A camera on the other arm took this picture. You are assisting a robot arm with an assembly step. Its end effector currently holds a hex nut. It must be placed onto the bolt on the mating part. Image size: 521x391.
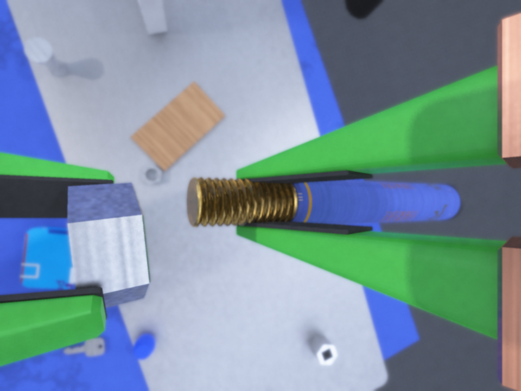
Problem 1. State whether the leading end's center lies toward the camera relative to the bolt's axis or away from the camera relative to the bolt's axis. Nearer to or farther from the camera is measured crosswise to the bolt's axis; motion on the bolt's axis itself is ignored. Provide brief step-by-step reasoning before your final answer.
Leading end at (139, 241), bolt at (191, 202)
Gap along the axis ≈ 11.7 mm
Pushed straight on, it lands at (200, 237)
Its miss has a component of 8.3 px toward the camera
Scale that way ≈ 1.16 px/mm
Offset = 8.3 / 1.16 = 7.2 mm
Answer: Toward
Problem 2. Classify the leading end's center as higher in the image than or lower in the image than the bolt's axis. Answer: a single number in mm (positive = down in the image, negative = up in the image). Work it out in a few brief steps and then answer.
Leading end at (139, 241), bolt at (191, 202)
Gap along the axis ≈ 11.7 mm
Pushed straight on, it lands at (200, 237)
Its miss has a component of 35.6 px down in the image
Scale that way ≈ 4.57 px/mm
Offset = 35.6 / 4.57 = 7.8 mm
Answer: +7.8
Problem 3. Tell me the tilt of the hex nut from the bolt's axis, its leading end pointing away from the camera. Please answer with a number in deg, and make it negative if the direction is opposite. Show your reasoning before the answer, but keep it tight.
Leading end at (139, 241)
10 mm back along its center line: (77, 250)
If it were straight, that would be at (77, 244)
The difference has a component of 0.3 px toward the camera
At about 0.81 px/mm, that's 0.3 / 0.81 = 0.4 mm
Its tail end leans asin(0.4 / 10) = 2° that way, so its leading end points away from the camera
Answer: +2
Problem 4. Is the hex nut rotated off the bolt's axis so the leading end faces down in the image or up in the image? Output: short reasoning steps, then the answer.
Leading end at (139, 241)
10 mm back along its center line: (77, 250)
If it were straight, that would be at (77, 244)
The difference has a component of 6.1 px down in the image
At about 5.83 px/mm, that's 6.1 / 5.83 = 1.0 mm
Its tail end leans asin(1.0 / 10) = 6° that way, so its leading end points up in the image
Answer: Up
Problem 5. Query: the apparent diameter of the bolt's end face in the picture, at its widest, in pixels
50 px
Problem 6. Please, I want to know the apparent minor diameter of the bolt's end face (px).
12 px
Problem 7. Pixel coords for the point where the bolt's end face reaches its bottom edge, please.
(192, 227)
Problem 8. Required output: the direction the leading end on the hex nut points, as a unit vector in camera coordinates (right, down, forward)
[0.87, -0.10, 0.49]
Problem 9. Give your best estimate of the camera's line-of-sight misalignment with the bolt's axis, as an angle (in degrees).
76°
